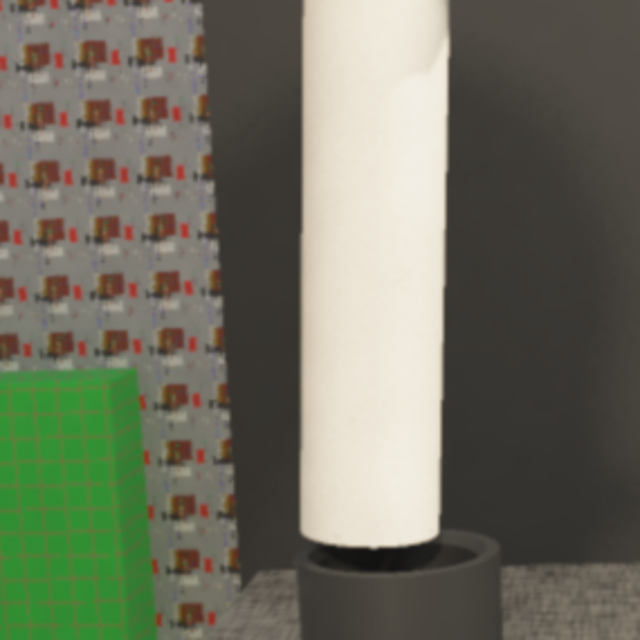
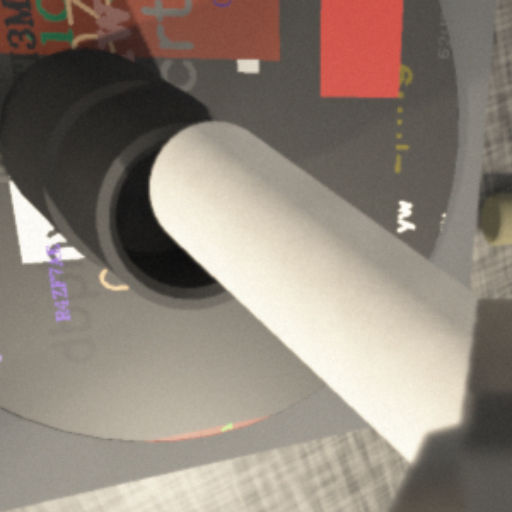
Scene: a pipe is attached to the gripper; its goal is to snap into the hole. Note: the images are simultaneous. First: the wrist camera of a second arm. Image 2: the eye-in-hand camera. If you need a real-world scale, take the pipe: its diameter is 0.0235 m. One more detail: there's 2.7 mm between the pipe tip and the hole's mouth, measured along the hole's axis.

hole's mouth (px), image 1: (397, 551)
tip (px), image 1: (369, 529)
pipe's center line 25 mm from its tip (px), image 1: (371, 385)
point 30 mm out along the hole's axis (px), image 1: (388, 374)
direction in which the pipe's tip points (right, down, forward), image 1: [-0.02, 0.99, 0.17]
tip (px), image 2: (216, 188)
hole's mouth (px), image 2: (195, 220)
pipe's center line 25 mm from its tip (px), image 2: (281, 242)
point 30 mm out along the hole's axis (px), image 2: (268, 277)
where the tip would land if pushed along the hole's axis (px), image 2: (209, 184)
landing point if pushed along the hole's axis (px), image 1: (370, 545)

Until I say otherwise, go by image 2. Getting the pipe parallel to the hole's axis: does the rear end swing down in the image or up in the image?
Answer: up

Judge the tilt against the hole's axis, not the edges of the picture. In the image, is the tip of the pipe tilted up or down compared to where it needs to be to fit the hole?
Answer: up

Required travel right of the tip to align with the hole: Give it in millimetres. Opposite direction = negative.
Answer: -4.2

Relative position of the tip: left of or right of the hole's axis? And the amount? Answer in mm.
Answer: 4.2 mm right

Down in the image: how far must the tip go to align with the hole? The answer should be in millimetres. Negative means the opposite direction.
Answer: 5.8

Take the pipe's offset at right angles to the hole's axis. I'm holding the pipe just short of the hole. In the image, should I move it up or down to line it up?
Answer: down

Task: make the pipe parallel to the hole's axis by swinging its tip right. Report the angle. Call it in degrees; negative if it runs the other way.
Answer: 0

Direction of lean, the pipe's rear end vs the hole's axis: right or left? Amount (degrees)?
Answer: 0°
